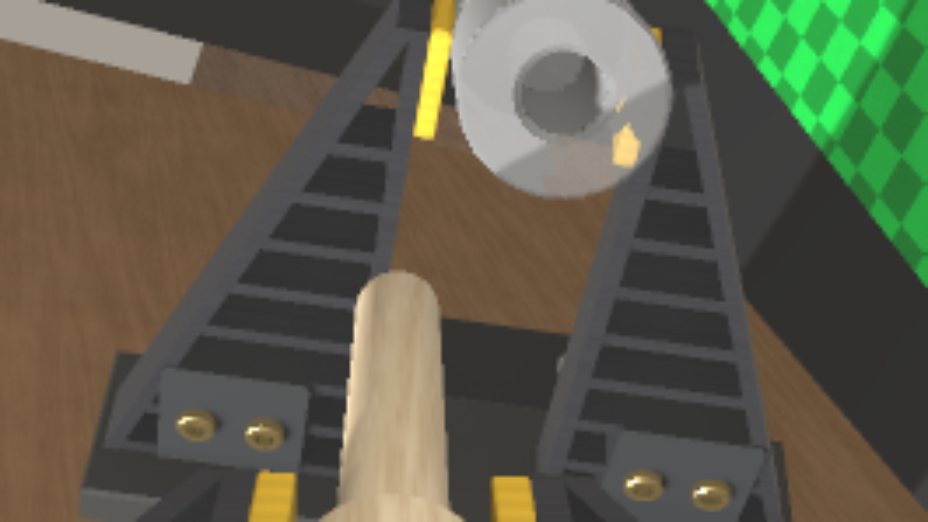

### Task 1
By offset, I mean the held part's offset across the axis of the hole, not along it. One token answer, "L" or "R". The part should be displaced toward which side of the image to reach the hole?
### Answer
R

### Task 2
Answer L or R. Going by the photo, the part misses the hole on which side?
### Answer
L

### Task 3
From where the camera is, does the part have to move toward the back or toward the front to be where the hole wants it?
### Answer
front

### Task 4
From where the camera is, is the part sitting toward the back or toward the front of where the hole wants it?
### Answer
back
